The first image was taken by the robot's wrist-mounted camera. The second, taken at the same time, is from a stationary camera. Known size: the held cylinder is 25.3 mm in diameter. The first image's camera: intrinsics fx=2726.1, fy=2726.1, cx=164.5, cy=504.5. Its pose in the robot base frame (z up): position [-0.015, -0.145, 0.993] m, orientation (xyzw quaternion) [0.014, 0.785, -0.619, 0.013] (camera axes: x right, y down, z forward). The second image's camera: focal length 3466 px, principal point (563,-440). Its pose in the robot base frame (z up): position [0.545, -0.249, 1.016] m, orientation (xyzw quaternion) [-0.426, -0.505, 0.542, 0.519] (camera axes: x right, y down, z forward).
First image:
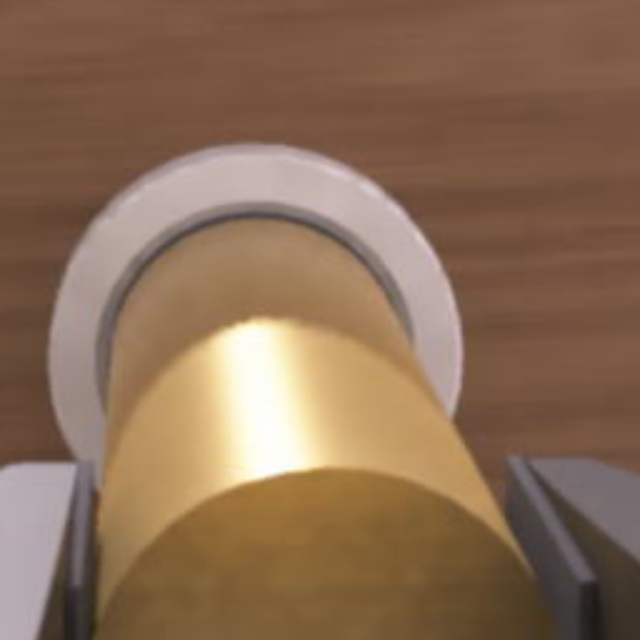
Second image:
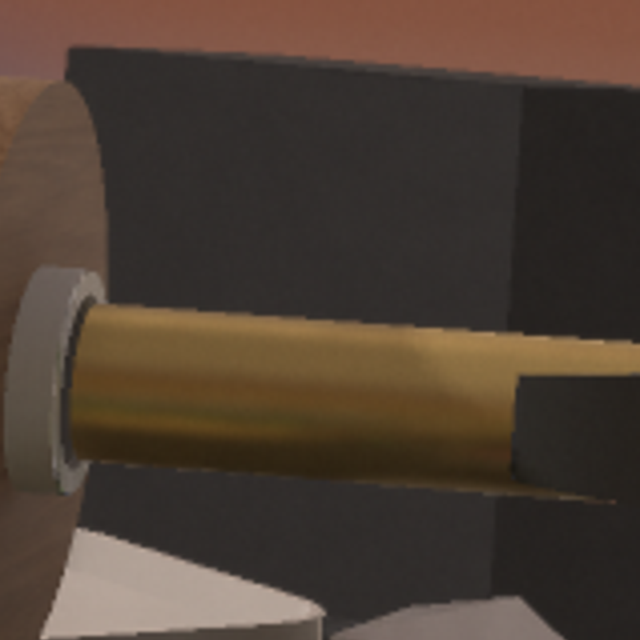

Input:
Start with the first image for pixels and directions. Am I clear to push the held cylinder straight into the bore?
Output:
Yes. It's lined up and straight, so push it straight in.
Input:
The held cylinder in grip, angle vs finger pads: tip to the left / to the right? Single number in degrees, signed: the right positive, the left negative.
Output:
0
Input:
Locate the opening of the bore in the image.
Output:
(255,361)
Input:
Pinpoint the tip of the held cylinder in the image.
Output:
(256,363)
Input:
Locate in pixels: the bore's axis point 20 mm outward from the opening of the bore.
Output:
(264,406)
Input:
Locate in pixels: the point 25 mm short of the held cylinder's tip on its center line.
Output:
(268,421)
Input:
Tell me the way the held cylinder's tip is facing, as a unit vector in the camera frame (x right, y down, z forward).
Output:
[-0.01, -0.23, 0.97]
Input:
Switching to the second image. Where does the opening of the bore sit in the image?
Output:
(81,381)
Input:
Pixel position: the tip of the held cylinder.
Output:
(89,382)
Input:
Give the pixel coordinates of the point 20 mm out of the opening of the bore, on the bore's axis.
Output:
(202,391)
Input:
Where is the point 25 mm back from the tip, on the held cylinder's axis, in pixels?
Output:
(240,393)
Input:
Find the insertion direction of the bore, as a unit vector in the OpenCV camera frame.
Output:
[-0.99, -0.05, 0.11]
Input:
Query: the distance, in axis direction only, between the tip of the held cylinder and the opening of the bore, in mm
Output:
1.3
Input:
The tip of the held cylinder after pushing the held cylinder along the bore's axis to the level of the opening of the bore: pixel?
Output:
(81,381)
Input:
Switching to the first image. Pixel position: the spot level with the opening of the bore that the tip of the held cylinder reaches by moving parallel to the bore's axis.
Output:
(255,361)
